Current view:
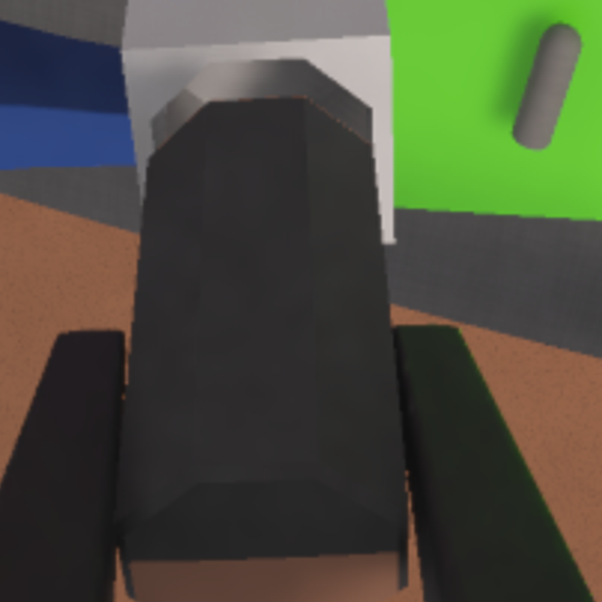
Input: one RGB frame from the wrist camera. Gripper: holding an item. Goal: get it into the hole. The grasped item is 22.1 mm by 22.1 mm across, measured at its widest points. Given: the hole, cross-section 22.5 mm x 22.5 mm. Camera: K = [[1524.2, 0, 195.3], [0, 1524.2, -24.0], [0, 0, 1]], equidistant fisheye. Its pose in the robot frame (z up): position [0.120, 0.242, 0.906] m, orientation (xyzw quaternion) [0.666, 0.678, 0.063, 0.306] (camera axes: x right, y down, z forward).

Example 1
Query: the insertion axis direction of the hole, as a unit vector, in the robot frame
[0.00, -0.30, -0.95]

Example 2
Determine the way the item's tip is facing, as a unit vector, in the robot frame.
[0.00, -0.30, -0.95]

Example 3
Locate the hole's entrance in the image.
(263, 151)

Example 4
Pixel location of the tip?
(263, 183)

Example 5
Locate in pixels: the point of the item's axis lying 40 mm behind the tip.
(263, 489)

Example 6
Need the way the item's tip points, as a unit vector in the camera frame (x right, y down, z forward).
[0.03, -0.50, 0.86]

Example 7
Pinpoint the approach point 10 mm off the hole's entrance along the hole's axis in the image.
(264, 212)

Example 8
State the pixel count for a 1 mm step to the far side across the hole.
7.8

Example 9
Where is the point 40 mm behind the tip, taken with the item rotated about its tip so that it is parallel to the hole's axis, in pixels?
(263, 489)
